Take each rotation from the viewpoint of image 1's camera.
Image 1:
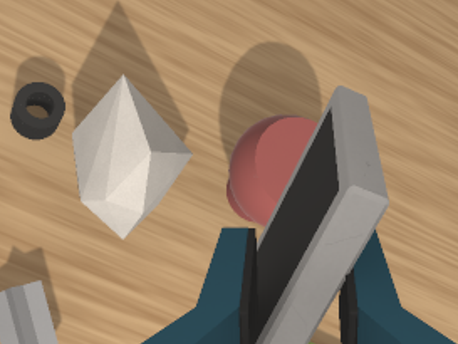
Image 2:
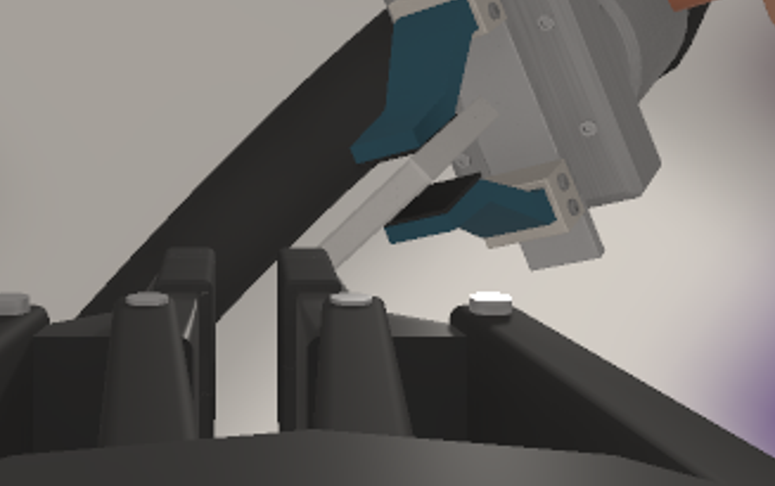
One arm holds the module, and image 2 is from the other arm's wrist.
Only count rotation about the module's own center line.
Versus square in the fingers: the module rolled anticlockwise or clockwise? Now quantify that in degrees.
24.6° clockwise
